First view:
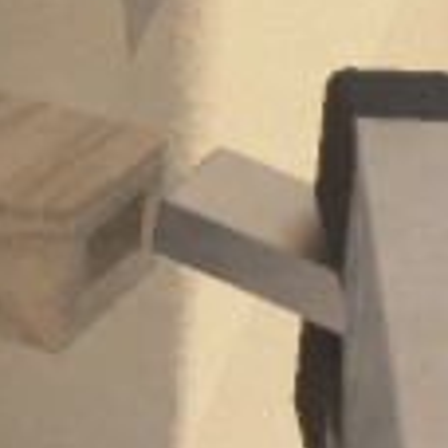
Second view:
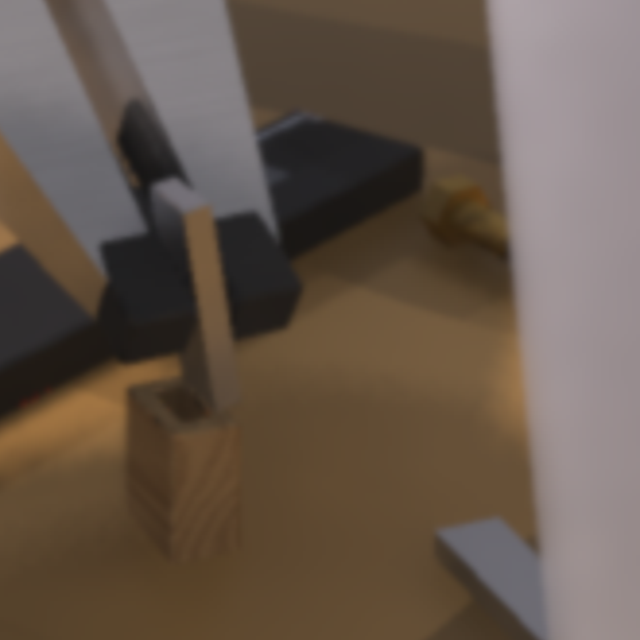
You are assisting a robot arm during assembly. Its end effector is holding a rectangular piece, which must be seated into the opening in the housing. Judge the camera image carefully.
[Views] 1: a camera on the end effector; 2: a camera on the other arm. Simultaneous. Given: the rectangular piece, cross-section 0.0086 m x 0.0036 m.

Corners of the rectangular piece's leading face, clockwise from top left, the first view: [160, 197], [216, 143], [203, 192], [147, 248]
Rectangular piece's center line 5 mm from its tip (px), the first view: [258, 227]
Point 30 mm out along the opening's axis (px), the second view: [180, 177]
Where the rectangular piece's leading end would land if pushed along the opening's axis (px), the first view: [144, 184]

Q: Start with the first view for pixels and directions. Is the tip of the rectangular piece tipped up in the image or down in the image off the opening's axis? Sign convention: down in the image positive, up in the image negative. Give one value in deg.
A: -8

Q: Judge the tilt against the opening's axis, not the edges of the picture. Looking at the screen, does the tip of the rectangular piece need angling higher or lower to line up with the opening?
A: Lower
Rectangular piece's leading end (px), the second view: [212, 393]
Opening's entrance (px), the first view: [117, 242]
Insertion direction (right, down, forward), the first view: [-0.88, -0.19, 0.43]
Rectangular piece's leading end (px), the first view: [182, 195]
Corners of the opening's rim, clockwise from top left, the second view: [153, 390], [181, 384], [211, 416], [183, 422]
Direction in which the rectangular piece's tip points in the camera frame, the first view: [-0.86, -0.34, 0.38]
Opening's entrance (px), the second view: [182, 403]
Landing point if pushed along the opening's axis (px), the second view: [212, 411]

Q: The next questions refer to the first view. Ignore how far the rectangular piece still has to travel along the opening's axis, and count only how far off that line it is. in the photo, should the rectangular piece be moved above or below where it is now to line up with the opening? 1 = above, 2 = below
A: 2

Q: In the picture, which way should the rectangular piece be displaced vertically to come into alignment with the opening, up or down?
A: Down
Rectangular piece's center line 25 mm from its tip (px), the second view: [182, 212]
